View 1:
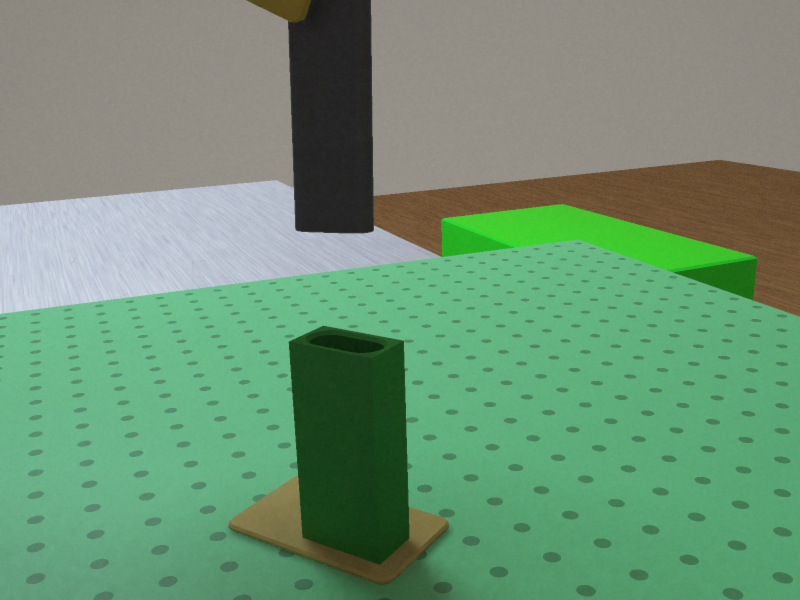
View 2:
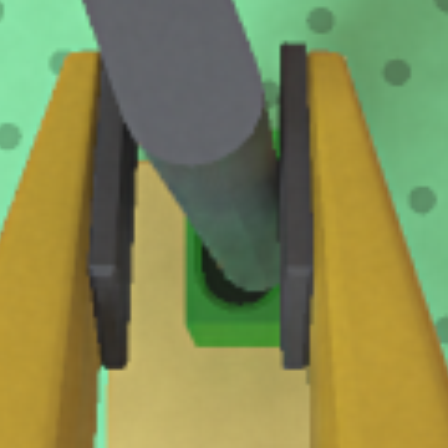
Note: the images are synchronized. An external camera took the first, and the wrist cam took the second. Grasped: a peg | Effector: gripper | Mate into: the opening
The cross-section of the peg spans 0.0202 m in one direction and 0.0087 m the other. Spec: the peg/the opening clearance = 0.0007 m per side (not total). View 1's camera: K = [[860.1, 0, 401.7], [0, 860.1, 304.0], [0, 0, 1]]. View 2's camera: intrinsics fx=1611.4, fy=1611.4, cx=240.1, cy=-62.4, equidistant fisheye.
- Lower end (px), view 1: (334, 230)
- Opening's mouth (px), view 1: (346, 341)
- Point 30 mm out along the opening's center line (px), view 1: (340, 228)
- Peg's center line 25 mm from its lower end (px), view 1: (332, 128)
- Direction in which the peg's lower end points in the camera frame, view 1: [0.00, 0.97, 0.25]
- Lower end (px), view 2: (239, 207)
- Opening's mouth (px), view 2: (240, 224)
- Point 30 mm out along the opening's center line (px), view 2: (240, 190)
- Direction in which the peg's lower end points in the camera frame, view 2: [0.05, 0.30, 0.95]
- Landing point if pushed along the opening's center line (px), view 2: (239, 238)
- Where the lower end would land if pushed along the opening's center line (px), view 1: (340, 339)
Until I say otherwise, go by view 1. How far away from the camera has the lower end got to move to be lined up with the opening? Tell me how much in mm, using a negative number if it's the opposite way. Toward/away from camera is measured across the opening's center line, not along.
-1
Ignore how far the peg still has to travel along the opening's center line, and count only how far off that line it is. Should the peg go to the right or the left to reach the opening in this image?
The right
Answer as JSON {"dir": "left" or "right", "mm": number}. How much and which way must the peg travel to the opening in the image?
{"dir": "right", "mm": 2}
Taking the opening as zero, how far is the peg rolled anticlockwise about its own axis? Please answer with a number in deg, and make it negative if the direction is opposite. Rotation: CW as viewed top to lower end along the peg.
20
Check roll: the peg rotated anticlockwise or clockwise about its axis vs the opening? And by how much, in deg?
20° anticlockwise
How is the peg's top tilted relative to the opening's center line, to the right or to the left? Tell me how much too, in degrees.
2° right
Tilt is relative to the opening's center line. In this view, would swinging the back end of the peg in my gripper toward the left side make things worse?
No
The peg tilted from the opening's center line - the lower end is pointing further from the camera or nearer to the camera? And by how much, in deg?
3° nearer
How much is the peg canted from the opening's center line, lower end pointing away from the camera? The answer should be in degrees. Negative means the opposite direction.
-3
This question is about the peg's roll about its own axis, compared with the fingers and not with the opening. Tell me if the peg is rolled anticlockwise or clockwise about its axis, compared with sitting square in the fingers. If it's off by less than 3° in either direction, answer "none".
Anticlockwise
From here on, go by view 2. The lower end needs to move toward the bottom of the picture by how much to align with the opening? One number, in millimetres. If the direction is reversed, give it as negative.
-2
